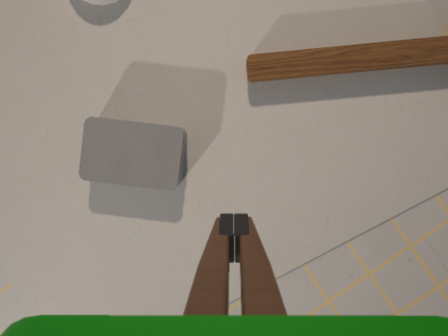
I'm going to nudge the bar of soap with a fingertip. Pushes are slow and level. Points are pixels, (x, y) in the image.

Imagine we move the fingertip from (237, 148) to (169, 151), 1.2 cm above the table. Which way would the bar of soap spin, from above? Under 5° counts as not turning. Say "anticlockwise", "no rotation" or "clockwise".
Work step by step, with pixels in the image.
In the image, it goes mostly left.
The center of mass is at (134, 152).
The push's line passes through the center of mass.
Pushing left, through the center of mass, slides it with almost no turn.
Answer: no rotation
